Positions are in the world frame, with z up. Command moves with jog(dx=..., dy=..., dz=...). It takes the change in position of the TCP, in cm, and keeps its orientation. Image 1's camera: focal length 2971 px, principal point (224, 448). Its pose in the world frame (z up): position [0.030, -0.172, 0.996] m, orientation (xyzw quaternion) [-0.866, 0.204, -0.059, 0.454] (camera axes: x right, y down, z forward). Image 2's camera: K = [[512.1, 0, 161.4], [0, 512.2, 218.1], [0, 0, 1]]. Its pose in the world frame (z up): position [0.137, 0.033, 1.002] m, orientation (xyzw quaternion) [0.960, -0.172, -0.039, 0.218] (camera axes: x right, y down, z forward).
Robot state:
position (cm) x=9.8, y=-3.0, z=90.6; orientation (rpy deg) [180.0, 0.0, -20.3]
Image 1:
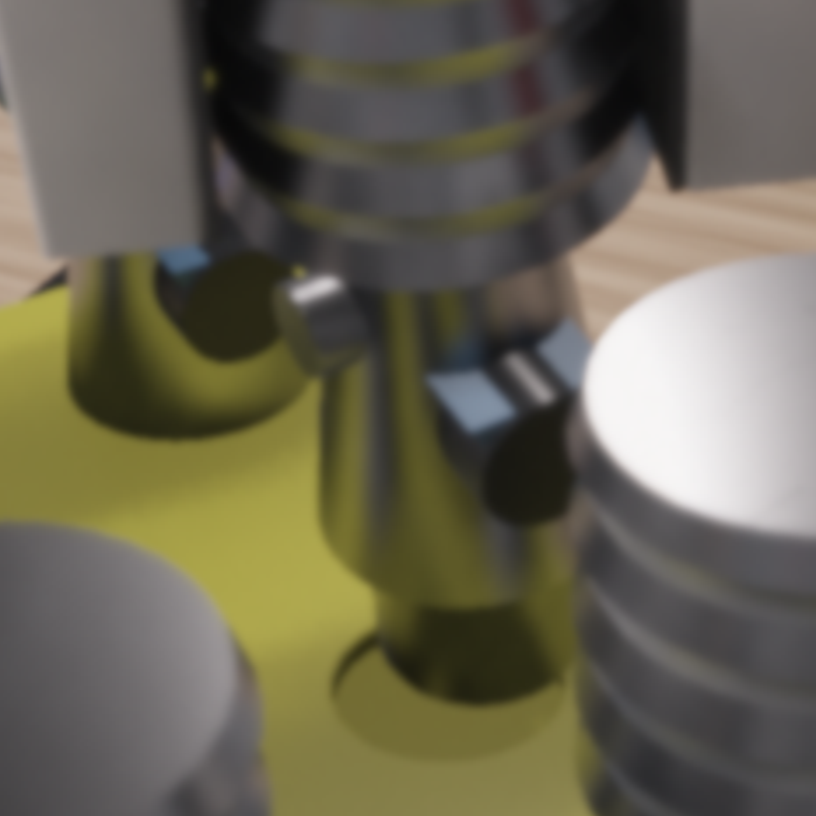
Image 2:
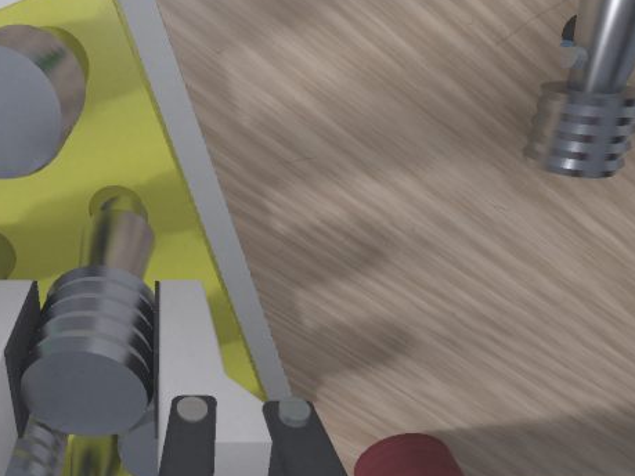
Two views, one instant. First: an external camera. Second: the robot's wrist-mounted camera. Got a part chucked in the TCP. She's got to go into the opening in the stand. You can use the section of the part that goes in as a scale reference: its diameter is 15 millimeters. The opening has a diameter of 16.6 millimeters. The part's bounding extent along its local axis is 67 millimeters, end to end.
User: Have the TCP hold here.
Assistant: jog(dx=0.0, dy=0.0, dz=0.0)

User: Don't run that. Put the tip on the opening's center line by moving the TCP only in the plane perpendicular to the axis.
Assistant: jog(dx=-0.3, dy=0.1, dz=0.0)

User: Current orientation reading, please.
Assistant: [180.0, 0.0, -20.3]
